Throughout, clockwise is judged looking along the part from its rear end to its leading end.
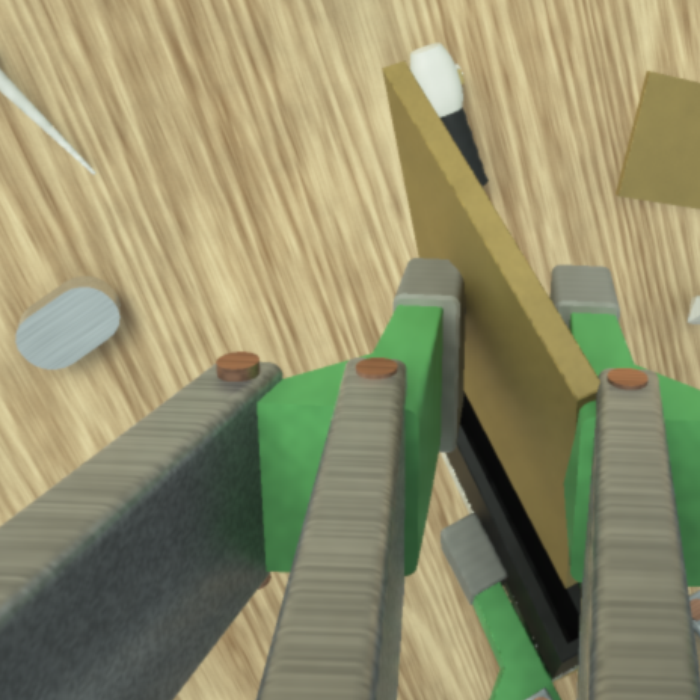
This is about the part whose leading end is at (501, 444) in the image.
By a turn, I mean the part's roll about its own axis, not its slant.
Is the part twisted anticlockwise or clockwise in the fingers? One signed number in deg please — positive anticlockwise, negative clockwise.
28
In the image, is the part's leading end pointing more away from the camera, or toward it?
away
